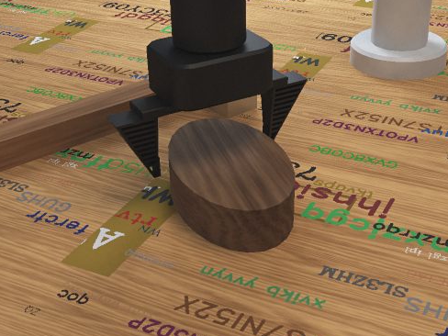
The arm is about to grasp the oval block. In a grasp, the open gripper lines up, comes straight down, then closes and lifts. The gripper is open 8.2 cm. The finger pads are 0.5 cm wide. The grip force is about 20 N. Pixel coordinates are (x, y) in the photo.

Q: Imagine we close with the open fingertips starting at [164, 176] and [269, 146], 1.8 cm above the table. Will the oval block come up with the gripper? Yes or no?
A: Yes
